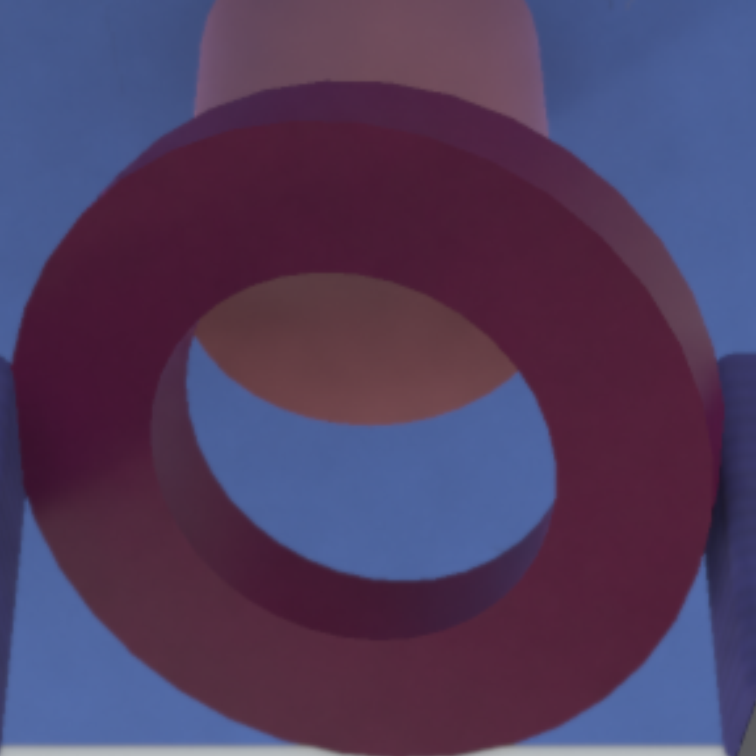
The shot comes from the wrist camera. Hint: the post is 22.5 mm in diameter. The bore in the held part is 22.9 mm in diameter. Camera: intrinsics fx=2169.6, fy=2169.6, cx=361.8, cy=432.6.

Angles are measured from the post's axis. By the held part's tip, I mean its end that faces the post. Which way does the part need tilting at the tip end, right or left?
Left
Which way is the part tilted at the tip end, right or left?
Right
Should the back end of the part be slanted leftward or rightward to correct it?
It should be slanted rightward.
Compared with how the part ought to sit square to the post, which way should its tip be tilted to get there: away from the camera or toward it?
Toward it
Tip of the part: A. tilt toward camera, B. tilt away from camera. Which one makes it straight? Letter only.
A
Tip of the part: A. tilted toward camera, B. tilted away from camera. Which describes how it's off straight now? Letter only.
B
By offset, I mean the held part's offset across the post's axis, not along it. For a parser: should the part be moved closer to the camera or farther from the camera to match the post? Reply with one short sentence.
It should be moved closer to the camera.
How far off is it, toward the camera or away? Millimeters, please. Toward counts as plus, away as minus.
-4 mm
